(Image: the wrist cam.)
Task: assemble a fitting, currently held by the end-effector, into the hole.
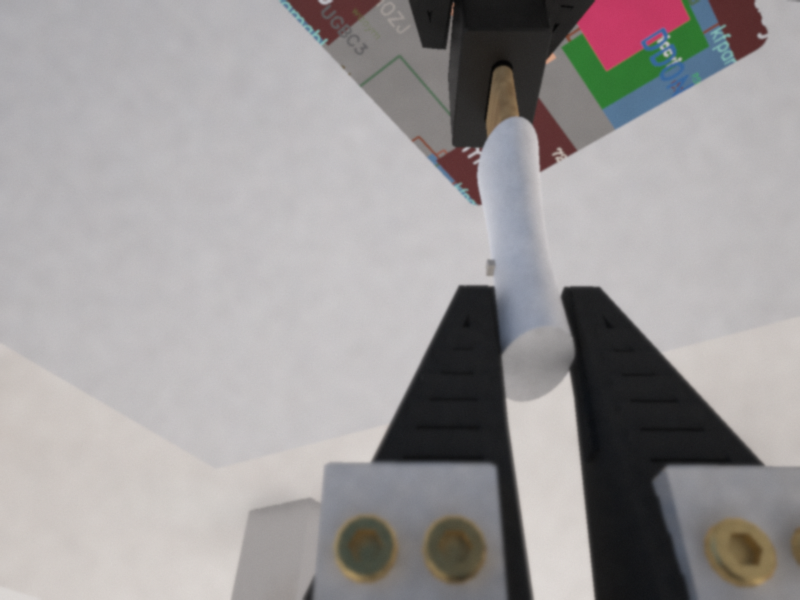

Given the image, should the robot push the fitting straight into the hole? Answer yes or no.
Yes. It's lined up and straight, so slide it straight in.
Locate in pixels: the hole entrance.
[497, 94]
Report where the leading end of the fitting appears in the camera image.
[498, 97]
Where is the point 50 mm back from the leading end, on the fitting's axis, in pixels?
[527, 319]
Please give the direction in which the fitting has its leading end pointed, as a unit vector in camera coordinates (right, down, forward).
[0.01, -0.82, 0.58]
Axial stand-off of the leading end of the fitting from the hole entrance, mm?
1 mm
